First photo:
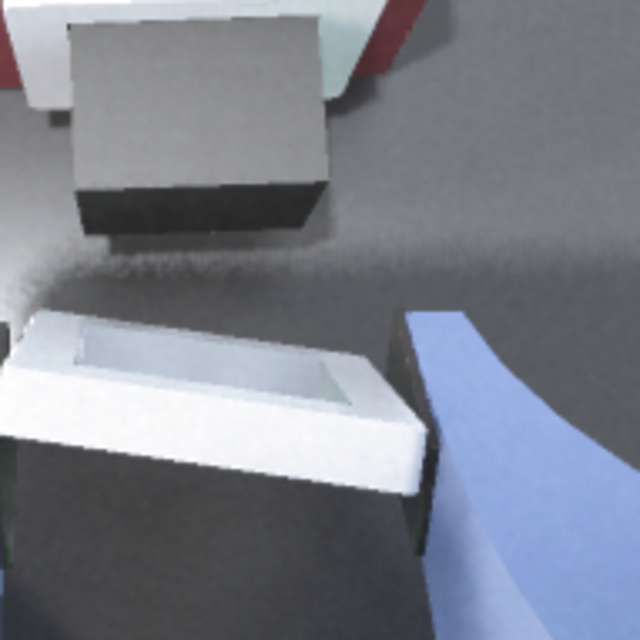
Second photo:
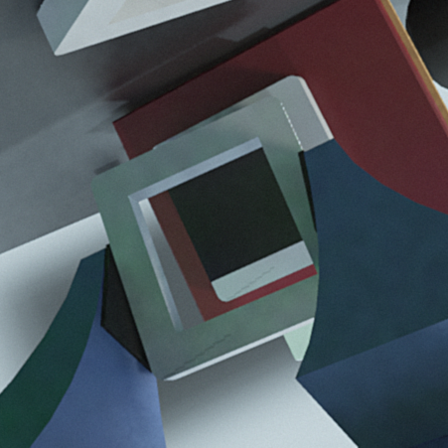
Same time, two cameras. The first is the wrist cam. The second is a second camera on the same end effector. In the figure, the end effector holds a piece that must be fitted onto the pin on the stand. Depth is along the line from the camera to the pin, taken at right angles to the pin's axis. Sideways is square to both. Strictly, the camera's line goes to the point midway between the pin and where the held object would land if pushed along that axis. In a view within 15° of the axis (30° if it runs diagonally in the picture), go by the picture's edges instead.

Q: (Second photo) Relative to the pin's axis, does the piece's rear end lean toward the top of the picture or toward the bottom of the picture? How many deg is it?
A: 15° up
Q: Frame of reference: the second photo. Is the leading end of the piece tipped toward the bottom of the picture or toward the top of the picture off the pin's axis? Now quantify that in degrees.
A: 15° down
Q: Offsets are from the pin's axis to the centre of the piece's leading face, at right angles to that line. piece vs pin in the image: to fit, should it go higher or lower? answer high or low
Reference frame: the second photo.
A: high
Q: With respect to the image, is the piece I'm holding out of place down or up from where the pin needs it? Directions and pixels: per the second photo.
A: down
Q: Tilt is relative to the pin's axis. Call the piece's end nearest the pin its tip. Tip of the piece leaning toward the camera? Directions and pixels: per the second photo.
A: No
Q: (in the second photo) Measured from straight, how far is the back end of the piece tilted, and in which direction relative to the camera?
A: 11°, toward the camera
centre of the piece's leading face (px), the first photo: (207, 360)
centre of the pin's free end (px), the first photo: (196, 211)
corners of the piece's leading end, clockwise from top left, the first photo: (35, 308), (366, 356), (431, 429), (0, 366)
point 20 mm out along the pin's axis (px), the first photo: (208, 460)
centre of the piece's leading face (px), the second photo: (226, 238)
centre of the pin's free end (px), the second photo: (237, 199)
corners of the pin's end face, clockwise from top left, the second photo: (157, 168), (264, 114), (322, 231), (210, 282)
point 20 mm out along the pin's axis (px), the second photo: (196, 217)
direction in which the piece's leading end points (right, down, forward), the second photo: [0.29, 0.32, 0.90]
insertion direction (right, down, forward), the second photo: [0.34, 0.01, 0.94]
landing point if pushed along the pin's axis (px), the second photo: (249, 224)
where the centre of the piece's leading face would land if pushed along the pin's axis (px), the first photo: (199, 200)
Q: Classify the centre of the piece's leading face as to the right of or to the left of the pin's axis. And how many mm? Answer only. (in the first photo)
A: 0.2 mm right
